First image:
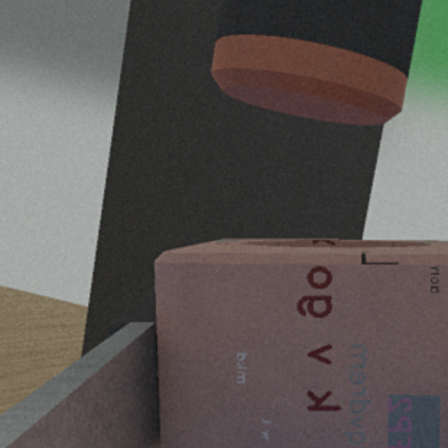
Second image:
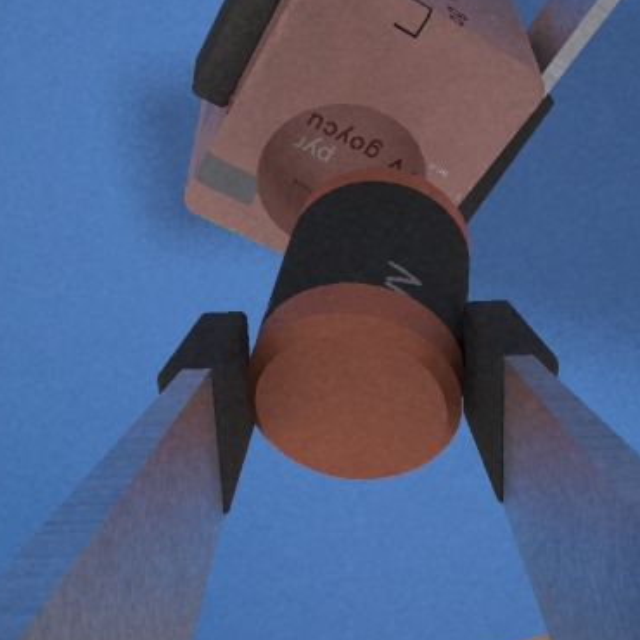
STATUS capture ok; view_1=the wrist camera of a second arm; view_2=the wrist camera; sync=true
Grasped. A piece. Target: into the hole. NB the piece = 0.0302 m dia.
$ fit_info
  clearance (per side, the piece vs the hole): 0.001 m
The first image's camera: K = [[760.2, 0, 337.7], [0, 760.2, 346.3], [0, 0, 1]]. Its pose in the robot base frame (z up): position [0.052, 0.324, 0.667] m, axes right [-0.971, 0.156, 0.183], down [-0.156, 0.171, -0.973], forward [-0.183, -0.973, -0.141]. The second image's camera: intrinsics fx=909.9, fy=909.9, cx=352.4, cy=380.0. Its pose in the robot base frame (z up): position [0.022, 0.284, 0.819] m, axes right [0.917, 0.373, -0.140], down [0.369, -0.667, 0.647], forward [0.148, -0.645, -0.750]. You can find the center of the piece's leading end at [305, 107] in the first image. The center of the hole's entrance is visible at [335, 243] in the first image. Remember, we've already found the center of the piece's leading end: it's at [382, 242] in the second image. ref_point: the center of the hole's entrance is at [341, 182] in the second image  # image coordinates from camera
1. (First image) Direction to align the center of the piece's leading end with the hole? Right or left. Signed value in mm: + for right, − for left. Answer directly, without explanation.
5
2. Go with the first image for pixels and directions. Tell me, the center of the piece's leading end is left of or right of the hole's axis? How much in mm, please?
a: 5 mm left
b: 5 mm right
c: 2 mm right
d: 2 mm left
a
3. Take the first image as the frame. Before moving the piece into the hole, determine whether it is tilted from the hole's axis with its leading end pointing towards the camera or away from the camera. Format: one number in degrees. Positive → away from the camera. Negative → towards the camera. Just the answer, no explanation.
0
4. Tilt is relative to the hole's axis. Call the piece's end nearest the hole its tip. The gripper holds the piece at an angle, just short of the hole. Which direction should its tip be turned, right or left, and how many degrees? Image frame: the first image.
Right, 10 degrees
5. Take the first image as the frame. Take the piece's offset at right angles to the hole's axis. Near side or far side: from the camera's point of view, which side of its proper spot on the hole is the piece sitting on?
Near side
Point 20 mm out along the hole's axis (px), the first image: [336, 120]
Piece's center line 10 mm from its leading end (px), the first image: [316, 41]
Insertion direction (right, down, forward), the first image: [-0.01, 0.99, 0.17]
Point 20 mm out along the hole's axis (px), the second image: [343, 245]
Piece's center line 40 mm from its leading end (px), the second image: [353, 393]
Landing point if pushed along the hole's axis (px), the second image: [376, 175]
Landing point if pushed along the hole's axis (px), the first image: [305, 244]
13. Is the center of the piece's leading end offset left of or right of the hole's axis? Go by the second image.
Right
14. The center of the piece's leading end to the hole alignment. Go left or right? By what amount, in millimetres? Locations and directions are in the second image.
Left, 7 mm
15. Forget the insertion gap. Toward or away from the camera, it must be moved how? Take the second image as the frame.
Away from the camera
